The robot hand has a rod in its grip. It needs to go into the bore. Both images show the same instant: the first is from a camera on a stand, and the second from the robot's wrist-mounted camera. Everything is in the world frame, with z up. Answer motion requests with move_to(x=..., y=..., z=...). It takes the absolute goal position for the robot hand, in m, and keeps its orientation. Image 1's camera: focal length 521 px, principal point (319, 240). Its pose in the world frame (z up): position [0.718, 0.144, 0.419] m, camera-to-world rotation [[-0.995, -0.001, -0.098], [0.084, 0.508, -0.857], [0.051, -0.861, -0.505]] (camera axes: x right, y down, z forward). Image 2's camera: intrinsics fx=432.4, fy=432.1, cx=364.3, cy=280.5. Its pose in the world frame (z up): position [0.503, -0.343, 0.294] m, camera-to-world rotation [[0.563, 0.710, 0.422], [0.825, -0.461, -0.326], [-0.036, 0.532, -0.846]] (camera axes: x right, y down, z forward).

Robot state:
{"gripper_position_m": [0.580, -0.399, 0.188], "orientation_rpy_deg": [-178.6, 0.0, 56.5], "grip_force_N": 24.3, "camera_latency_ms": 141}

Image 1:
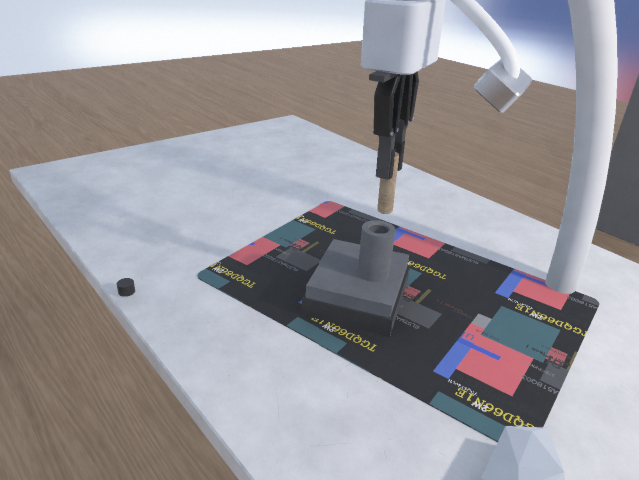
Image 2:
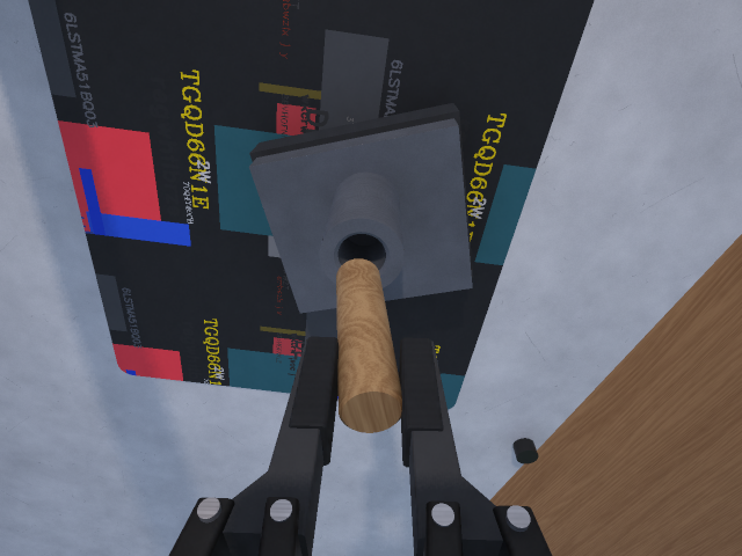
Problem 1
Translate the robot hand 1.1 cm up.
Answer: move_to(x=0.580, y=-0.399, z=0.199)
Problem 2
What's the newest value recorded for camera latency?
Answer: 141 ms
